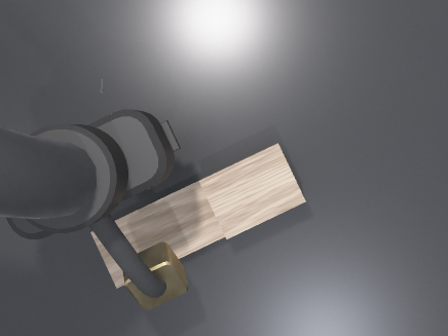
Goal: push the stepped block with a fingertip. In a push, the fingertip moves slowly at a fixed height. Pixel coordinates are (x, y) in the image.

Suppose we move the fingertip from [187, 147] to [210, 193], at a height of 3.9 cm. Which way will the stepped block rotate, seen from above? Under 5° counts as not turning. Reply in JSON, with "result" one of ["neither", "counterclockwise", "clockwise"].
{"result": "neither"}
